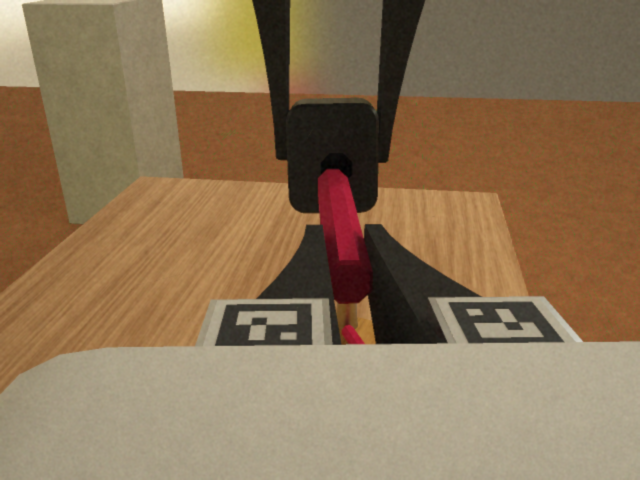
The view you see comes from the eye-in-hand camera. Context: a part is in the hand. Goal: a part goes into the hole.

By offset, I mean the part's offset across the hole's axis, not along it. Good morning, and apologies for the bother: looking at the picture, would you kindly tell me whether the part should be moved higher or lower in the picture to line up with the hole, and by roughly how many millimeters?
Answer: Higher, by 5.9 mm
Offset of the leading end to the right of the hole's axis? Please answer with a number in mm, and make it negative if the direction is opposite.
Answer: -1.5
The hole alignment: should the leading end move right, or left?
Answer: right
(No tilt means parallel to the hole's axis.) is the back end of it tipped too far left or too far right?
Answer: right
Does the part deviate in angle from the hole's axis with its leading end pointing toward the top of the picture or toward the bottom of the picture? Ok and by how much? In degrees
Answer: up, 2°
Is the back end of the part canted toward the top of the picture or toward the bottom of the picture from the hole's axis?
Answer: down
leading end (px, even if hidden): (332, 183)
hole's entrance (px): (336, 168)
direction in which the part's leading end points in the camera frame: [-0.02, -0.35, 0.94]
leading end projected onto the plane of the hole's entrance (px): (332, 183)
